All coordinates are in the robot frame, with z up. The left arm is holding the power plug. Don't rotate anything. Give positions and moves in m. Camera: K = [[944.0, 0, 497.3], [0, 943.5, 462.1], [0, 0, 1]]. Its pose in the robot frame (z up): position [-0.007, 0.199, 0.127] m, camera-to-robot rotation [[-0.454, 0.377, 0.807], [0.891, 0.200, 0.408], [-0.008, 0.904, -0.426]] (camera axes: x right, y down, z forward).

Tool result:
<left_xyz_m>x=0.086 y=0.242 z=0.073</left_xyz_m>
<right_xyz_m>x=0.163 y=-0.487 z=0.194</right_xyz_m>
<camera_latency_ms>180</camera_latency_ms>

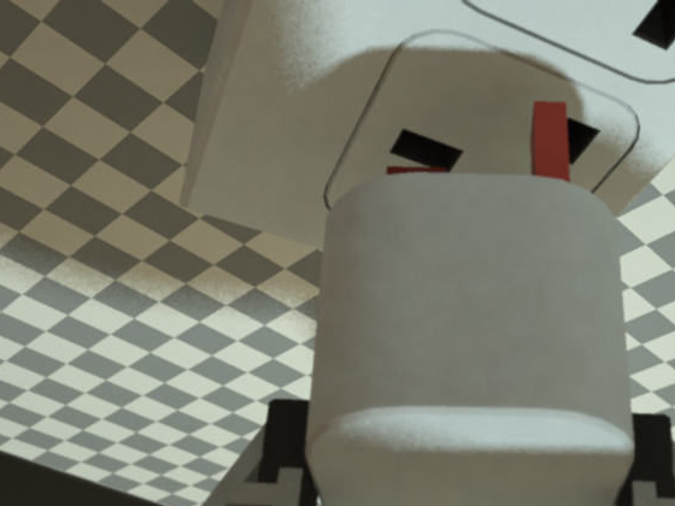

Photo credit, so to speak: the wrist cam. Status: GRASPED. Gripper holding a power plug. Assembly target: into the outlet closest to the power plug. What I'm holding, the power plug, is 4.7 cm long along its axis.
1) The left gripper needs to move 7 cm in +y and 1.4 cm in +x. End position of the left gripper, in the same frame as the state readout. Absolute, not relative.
x=0.100 y=0.312 z=0.073
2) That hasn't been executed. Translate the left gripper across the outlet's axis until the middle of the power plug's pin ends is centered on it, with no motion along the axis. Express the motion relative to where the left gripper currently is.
x=0.004 y=0.002 z=0.000
